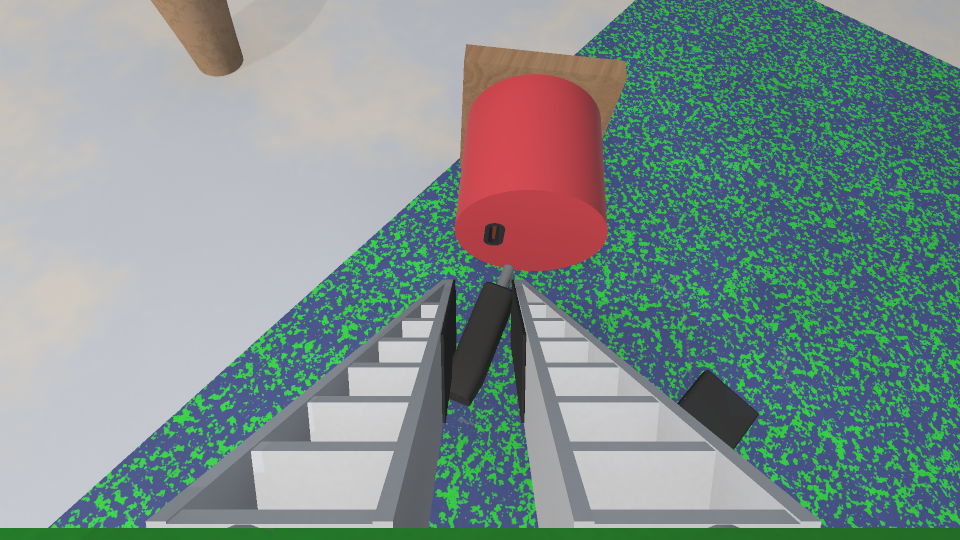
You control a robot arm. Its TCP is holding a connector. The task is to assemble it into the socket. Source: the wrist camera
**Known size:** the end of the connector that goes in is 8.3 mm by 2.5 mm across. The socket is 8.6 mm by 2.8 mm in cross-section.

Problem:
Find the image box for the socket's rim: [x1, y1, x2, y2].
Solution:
[487, 225, 500, 243]
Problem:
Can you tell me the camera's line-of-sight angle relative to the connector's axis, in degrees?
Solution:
65 degrees
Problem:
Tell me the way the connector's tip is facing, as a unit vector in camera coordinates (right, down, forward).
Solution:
[0.36, -0.83, 0.42]
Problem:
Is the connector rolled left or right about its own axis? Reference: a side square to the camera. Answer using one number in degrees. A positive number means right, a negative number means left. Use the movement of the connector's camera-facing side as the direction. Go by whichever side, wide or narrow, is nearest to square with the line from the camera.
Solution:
-6
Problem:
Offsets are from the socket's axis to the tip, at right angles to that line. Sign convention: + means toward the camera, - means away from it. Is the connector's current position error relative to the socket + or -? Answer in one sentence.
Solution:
The error is -.
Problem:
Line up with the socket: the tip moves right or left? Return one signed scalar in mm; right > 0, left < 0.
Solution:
-4.3
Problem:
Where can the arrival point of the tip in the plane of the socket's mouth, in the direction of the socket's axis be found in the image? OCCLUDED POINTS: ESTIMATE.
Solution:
[510, 241]
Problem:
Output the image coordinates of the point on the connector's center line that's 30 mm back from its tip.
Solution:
[463, 382]
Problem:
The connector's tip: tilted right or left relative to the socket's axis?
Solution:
right
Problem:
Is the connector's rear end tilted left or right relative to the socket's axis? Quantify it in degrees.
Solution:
left, 17 degrees
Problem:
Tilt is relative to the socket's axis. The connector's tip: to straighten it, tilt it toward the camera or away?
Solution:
Away, by 2°.
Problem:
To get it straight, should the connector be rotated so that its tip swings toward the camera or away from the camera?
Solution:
Away from the camera
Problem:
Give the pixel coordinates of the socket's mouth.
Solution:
[494, 234]
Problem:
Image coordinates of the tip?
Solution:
[508, 271]
